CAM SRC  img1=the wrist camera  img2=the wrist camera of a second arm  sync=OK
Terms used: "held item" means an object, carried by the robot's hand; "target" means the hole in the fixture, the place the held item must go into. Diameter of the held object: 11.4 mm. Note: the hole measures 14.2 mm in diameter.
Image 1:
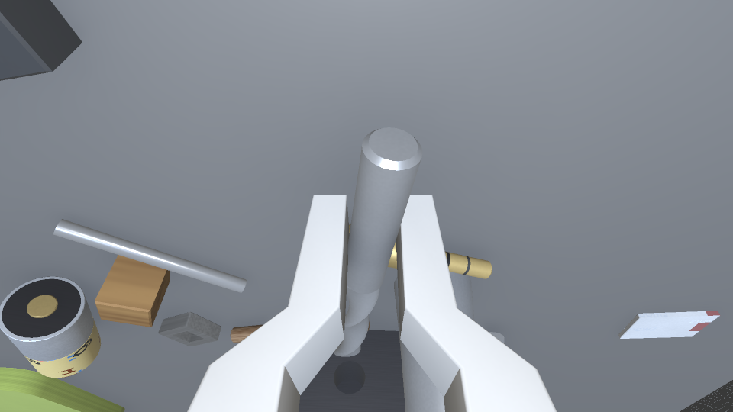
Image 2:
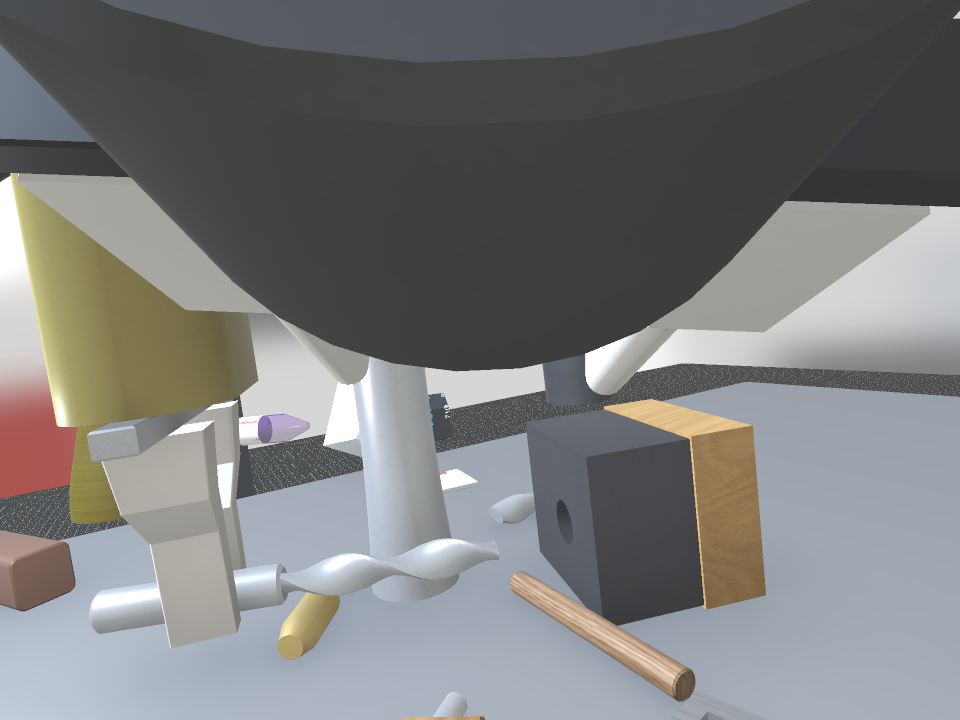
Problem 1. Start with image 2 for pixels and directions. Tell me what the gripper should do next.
Swing the object's tail end 2° down in the image and 4° toward the camera, pivoting on its leading end. Move the object 0.41 cm up in the image. Then push it straight in.
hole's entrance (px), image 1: [349, 377]
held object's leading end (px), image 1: [346, 350]
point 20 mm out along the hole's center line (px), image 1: [349, 362]
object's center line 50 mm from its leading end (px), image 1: [359, 296]
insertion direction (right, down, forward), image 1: [-0.03, 0.64, 0.77]
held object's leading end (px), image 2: [496, 550]
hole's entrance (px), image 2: [564, 522]
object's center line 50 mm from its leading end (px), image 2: [327, 576]
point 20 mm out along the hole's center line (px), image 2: [502, 534]
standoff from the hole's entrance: 2.27 cm
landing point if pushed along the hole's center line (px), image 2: [567, 535]
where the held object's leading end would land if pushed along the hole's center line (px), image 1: [347, 367]
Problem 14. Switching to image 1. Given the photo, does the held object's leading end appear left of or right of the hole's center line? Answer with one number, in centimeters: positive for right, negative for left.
-0.10
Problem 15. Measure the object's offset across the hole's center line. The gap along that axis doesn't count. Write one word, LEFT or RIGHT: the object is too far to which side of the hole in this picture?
LEFT
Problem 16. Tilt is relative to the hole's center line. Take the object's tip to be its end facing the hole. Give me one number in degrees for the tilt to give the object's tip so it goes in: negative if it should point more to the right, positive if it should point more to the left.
-5°
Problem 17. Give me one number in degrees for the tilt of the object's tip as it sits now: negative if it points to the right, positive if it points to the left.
+5°
